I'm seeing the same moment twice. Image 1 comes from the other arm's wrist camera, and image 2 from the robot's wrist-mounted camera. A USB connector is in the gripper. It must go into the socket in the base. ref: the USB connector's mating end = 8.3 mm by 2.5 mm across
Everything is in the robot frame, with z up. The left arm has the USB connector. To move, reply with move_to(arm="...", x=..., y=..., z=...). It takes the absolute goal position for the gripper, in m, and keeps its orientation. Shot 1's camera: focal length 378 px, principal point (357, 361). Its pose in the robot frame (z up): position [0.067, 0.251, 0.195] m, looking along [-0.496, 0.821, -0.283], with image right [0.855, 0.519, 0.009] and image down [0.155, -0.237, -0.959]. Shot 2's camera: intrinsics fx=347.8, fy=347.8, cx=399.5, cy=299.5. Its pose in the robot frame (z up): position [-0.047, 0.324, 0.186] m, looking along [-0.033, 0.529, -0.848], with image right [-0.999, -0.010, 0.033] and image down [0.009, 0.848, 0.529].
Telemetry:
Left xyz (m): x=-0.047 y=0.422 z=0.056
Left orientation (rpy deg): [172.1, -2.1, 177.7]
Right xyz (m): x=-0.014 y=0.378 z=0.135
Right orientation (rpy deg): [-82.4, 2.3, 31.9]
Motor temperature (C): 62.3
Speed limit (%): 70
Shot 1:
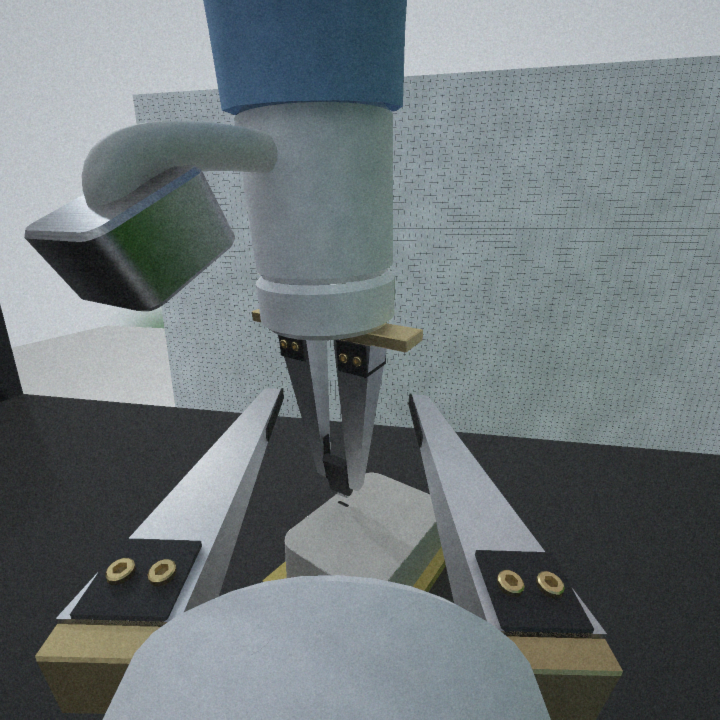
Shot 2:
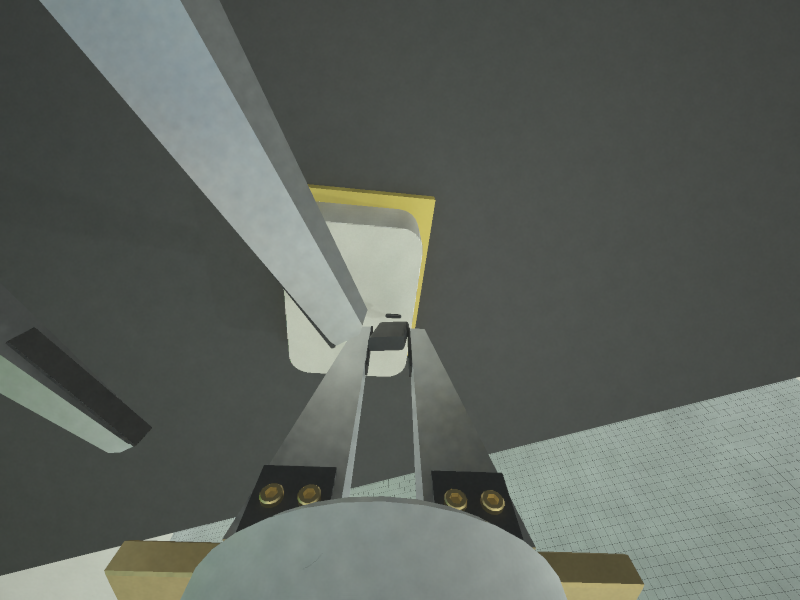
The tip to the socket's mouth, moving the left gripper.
move_to(arm="left", x=-0.046, y=0.421, z=0.050)
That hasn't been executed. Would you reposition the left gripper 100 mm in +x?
move_to(arm="left", x=0.053, y=0.422, z=0.056)
